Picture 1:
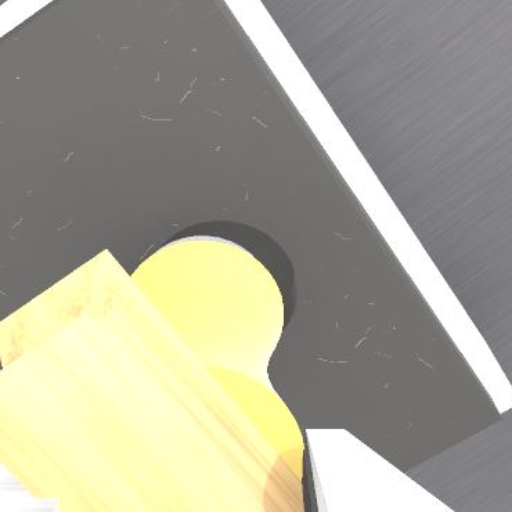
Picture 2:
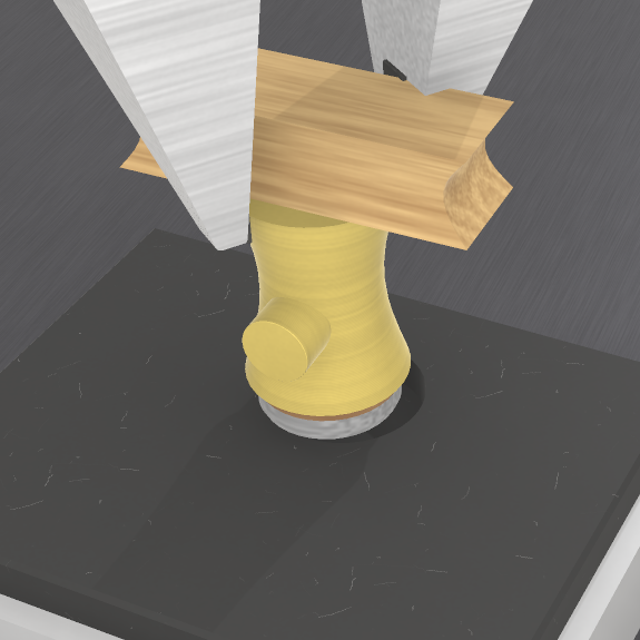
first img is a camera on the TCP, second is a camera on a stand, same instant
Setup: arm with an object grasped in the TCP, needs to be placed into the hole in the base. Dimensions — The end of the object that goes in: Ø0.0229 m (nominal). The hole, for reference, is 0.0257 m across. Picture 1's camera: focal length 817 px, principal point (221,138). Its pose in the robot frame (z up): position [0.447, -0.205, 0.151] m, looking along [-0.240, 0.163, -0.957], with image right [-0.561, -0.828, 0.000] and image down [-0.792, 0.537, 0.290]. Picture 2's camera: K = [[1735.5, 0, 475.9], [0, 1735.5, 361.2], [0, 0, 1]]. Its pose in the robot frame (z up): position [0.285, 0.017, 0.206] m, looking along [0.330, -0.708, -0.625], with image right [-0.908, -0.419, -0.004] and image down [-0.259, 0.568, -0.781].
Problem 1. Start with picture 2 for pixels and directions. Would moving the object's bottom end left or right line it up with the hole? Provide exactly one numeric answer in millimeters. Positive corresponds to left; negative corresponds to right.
-3
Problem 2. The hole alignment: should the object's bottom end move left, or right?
Right
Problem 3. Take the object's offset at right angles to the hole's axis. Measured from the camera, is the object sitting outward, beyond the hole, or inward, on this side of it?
Inward
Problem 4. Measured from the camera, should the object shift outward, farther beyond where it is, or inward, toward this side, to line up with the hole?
Outward
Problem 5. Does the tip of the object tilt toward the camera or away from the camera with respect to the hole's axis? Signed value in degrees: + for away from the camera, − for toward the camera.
0.0
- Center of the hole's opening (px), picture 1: (220,292)
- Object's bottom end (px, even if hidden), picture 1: (202,296)
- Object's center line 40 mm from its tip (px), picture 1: (195,456)
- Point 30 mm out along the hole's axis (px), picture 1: (220,399)
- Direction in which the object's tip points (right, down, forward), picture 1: [0.00, -0.29, 0.96]
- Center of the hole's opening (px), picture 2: (346,390)
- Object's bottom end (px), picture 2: (330,394)
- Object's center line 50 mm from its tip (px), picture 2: (310,122)
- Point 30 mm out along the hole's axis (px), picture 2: (335,235)
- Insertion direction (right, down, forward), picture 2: [0.00, 0.78, 0.62]
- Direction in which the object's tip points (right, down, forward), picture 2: [0.00, 0.78, 0.62]
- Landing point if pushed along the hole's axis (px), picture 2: (330,397)
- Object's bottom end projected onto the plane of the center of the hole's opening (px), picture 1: (202,294)
